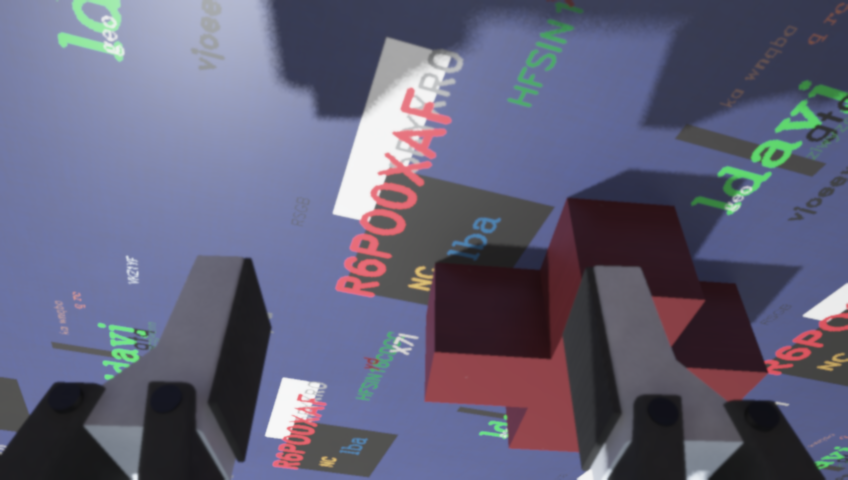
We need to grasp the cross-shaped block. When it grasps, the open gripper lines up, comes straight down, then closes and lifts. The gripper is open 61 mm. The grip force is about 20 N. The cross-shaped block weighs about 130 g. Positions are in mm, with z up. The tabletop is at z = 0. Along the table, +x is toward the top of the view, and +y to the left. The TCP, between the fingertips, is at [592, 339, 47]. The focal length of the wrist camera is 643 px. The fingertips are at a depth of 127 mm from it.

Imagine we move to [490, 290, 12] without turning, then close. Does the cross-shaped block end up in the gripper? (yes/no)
yes

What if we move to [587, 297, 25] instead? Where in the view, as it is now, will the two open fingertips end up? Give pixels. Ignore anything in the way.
[467, 231] and [738, 238]

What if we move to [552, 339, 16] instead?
[310, 287] and [532, 293]

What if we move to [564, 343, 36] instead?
[276, 324] and [528, 330]

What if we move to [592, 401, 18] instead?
[12, 187] and [281, 194]

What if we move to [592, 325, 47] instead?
[333, 295] and [643, 303]
